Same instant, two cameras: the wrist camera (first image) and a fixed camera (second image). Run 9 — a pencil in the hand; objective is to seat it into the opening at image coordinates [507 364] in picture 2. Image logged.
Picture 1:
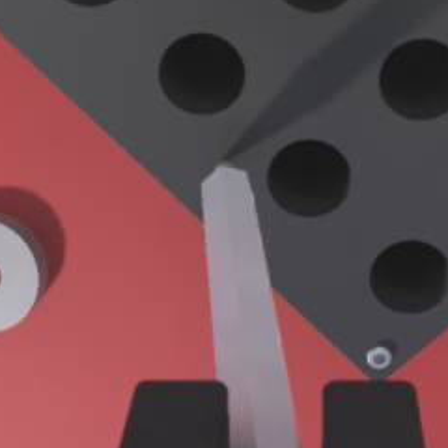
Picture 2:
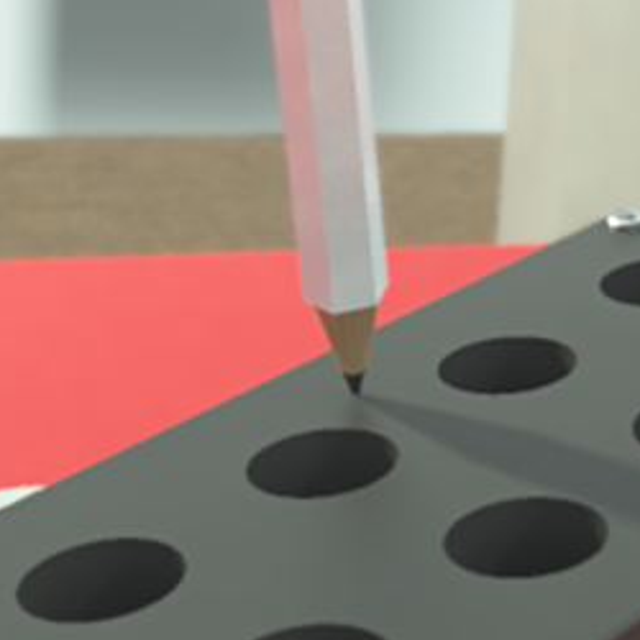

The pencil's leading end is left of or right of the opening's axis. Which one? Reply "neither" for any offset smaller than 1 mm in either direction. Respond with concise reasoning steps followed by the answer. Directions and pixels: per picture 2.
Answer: Leading end at (355, 392), opening at (507, 364)
Gap along the axis ≈ 0.2 mm
Pushed straight in, it lands at (356, 394)
Its miss has a component of 153.6 px left
Scale that way ≈ 8.68 px/mm
Offset = 153.6 / 8.68 = 17.7 mm
Answer: Left
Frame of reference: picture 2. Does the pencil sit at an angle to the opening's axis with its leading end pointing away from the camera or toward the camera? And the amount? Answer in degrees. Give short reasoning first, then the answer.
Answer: If it were straight, the pencil would be seen about 66° from end-on
It's seen about 58° from end-on
Its tail end leans 66 - 58 = 8° toward the camera, so its leading end points away from the camera
Answer: Away, 8 degrees
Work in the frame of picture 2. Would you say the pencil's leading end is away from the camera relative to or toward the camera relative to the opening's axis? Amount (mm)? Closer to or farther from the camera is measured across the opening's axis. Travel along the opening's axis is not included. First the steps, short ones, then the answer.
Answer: Picture 2: leading end at (355, 392), opening at (507, 364)
Picture 1: leading end at (223, 161), opening at (201, 74)
Let g be the gap along the axis, d the offset away from picture 2's camera, and s the offset to the right in picture 2
s ≈ -17.7 mm
In picture 2 it looks -1.6 mm out along the axis: 0.91 g + 0.41 d + 0.02 s = -1.6
In picture 1 it looks 8.9 mm across the axis (right is positive): -0.95 d - 0.31 s = 8.9
Solving: g = 0.2 mm, d = -3.6 mm
Answer: Toward, 3.6 mm
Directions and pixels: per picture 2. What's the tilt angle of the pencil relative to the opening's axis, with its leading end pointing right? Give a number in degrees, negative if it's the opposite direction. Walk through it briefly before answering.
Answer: Leading end at (355, 392)
30 mm back along its center line: (331, 157)
If it were straight, that would be at (327, 144)
The difference has a component of 4.1 px right
At about 9.22 px/mm, that's 4.1 / 9.22 = 0.4 mm
Its tail end leans asin(0.4 / 30) = 1° that way, so its leading end points left
Answer: -1
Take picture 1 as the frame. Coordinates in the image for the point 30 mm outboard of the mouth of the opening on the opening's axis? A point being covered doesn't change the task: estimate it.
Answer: (183, 134)
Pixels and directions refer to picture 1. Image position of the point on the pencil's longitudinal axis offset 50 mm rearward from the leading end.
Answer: (241, 290)
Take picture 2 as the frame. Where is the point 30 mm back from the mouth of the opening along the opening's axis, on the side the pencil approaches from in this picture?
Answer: (485, 120)
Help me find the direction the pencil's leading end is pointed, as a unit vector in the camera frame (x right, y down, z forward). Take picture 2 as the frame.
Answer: [0.04, 0.90, 0.44]
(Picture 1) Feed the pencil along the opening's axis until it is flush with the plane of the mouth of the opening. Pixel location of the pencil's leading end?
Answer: (223, 161)
